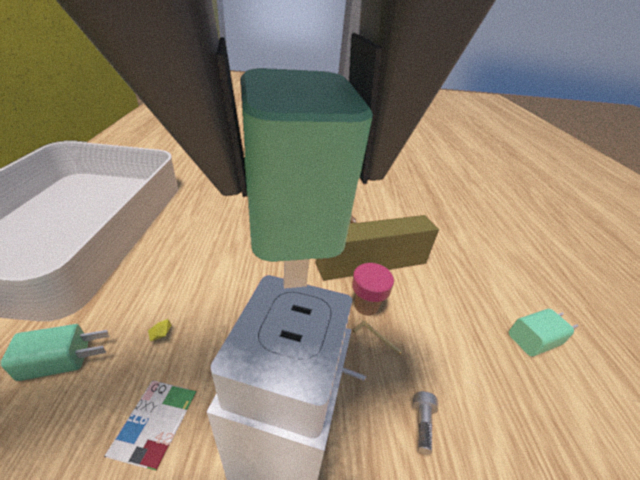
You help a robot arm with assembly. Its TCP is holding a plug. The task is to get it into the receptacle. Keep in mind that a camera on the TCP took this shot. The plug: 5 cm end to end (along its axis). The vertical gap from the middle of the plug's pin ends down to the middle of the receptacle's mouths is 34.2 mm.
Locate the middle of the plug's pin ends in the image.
[291, 269]
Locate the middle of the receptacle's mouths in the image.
[296, 322]
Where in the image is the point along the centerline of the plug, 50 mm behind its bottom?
[302, 89]
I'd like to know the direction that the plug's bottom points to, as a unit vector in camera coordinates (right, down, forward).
[-0.10, 0.73, 0.68]
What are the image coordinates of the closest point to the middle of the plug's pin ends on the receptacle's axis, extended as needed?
[300, 253]
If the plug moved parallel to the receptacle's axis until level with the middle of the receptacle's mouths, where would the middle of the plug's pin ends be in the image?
[289, 339]
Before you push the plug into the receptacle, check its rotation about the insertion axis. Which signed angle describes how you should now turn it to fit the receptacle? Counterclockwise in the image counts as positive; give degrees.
-27°
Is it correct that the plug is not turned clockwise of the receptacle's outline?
Yes
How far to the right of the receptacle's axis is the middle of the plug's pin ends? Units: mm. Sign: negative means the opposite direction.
-2.4
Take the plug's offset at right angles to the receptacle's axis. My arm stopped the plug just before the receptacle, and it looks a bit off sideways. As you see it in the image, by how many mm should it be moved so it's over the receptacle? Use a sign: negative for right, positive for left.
-2.4 mm
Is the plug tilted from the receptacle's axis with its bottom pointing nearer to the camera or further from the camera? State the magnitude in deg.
Further, 5°
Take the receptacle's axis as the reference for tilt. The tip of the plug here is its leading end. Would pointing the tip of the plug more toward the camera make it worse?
No
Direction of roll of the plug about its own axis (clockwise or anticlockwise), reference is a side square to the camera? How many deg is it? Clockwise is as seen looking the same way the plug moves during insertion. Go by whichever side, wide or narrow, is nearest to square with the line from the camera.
Anticlockwise, 10°
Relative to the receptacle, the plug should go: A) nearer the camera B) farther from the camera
B
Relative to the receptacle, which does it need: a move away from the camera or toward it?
away
